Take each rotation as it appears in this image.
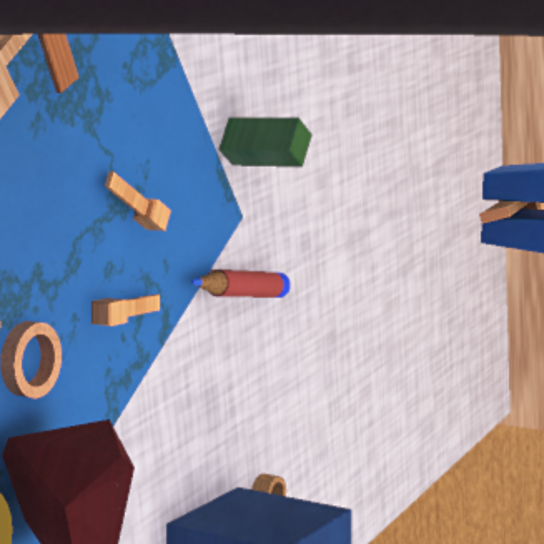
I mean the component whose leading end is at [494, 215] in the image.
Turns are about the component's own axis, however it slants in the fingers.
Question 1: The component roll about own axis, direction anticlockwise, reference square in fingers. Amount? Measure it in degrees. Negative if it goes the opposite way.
18
